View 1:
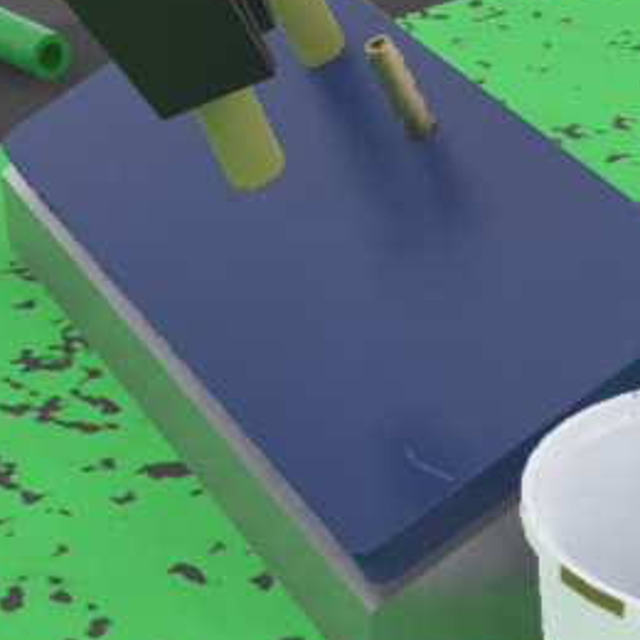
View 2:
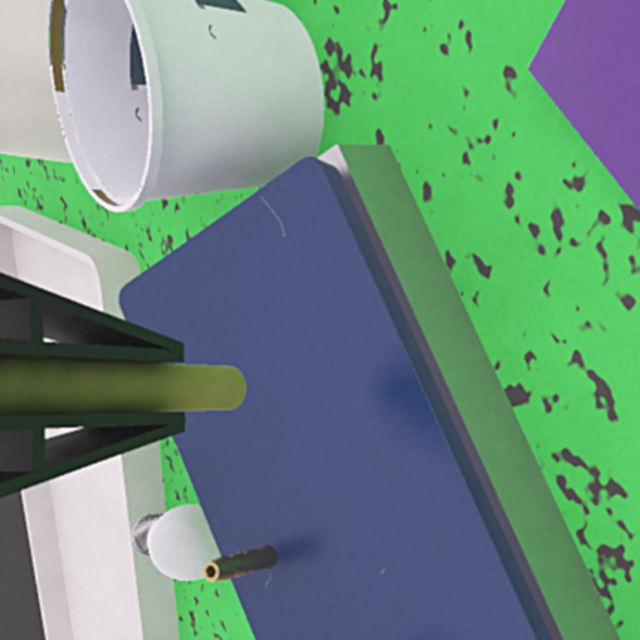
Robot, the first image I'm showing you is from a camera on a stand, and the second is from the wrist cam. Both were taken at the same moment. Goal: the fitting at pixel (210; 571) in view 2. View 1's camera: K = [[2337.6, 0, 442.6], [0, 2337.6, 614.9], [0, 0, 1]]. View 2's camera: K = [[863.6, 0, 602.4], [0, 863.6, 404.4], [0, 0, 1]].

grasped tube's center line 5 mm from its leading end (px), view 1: (241, 137)
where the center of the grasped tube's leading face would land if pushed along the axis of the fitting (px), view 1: (289, 226)
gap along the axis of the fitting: 8.7 mm
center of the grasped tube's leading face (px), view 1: (257, 171)
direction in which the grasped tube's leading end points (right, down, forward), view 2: [0.38, -0.01, 0.93]
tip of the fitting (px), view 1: (377, 44)
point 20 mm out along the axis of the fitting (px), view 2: (112, 597)
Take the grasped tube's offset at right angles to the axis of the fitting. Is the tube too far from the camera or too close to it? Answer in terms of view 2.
Too close to the camera, by 16.4 mm.
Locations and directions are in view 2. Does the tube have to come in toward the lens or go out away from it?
out
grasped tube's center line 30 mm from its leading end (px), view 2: (47, 386)
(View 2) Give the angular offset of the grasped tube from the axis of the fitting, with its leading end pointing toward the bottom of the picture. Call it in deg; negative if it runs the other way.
0
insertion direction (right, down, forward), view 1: [0.39, 0.63, 0.68]
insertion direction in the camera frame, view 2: [0.31, -0.01, 0.95]
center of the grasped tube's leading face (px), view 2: (230, 388)
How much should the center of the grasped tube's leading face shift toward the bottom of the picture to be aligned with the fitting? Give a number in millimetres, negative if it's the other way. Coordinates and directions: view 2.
+29.9
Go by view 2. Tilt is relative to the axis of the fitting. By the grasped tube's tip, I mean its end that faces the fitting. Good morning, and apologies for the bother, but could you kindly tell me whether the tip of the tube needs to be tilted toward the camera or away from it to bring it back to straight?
Away
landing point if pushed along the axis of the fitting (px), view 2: (267, 388)
